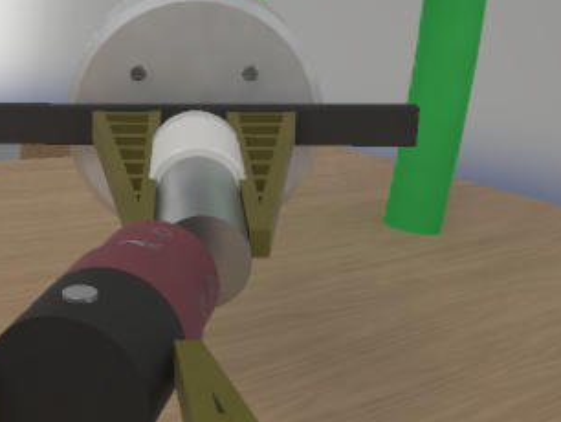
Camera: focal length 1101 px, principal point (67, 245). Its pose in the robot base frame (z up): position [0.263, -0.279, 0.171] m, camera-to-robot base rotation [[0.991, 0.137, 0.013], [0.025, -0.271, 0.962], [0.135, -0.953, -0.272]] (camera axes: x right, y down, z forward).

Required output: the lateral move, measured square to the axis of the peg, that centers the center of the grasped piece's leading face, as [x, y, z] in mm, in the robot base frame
[8.5, -0.6, 1.0]
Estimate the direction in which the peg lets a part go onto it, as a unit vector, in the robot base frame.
[0.06, 1.00, 0.06]
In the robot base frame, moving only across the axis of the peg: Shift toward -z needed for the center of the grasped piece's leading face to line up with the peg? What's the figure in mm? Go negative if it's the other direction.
-1.0
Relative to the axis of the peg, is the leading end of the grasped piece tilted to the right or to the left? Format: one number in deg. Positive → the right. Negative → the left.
14
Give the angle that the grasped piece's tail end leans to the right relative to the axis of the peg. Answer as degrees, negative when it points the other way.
-14
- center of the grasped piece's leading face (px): (157, 280)
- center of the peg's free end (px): (201, 263)
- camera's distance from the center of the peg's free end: 21.9 cm
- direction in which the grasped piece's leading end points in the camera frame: [0.34, -0.31, 0.89]
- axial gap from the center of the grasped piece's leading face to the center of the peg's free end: 11.0 mm
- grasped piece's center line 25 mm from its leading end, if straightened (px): (154, 331)
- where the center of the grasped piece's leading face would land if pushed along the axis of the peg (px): (158, 261)
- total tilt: 14°
